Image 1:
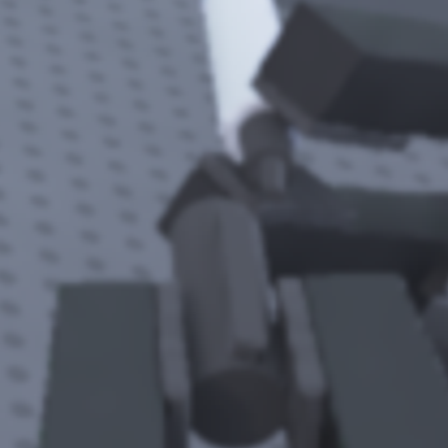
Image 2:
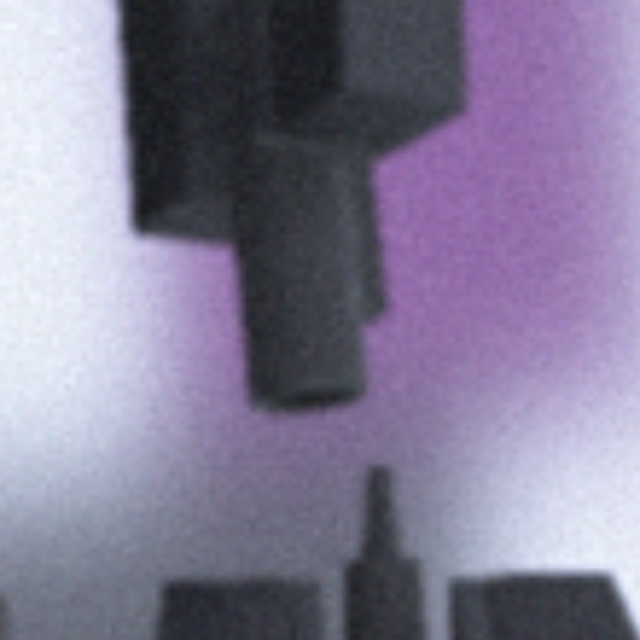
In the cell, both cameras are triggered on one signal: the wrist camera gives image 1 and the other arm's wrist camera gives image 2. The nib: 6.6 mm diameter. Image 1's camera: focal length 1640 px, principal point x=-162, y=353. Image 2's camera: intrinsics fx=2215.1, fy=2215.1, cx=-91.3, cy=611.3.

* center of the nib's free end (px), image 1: x=275, y=195
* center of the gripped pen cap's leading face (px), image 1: x=214, y=235
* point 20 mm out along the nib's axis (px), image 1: x=290, y=272
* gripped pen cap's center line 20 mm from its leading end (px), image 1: x=226, y=333
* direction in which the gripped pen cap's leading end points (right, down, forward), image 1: [0.12, -0.56, 0.82]
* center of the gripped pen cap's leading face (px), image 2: x=309, y=401
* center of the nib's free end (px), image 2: x=378, y=468
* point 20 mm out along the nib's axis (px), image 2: x=369, y=225
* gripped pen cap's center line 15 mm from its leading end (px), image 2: x=291, y=223
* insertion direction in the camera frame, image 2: [-0.01, 0.98, -0.21]
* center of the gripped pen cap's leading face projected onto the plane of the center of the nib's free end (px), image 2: x=311, y=488
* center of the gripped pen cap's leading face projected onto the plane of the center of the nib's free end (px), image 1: x=211, y=208

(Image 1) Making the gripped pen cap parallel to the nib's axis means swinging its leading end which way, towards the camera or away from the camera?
away

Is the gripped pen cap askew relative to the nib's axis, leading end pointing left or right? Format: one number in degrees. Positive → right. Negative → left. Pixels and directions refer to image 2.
4

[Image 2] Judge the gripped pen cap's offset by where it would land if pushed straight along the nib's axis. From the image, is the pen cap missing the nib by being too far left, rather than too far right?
Yes
